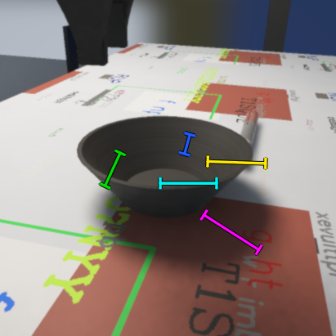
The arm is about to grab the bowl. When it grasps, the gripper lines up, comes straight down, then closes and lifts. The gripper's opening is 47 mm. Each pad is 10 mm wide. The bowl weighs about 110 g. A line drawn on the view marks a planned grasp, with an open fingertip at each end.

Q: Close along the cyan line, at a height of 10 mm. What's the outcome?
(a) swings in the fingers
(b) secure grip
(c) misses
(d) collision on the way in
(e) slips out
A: d
